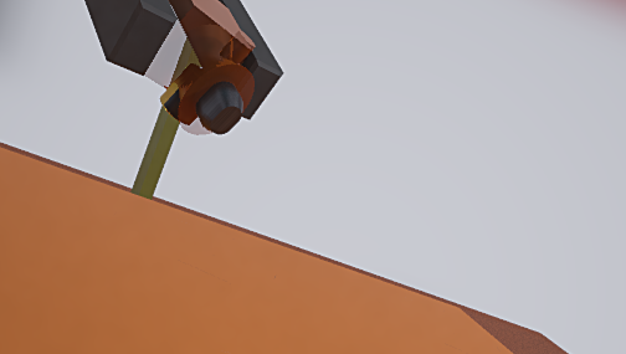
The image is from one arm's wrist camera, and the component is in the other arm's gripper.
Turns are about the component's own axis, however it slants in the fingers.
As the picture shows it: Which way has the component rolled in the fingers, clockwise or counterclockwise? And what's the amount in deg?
10 degrees clockwise

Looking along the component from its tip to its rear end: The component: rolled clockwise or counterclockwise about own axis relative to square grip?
clockwise

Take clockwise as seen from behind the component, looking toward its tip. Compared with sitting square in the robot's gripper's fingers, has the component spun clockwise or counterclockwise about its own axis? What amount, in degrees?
10 degrees counterclockwise

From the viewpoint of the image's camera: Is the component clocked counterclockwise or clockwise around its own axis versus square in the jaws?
clockwise

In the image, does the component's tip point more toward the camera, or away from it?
toward
